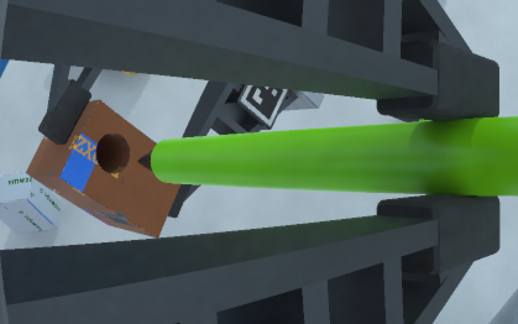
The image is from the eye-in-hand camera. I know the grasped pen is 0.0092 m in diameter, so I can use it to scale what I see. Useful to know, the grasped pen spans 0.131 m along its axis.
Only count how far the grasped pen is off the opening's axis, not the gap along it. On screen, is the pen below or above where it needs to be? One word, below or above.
below
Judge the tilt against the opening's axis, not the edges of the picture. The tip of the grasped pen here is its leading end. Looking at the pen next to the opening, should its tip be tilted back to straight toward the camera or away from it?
Its tip should be tilted back toward the camera.
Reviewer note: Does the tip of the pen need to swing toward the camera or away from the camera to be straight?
The tip needs to swing 2° toward the camera.
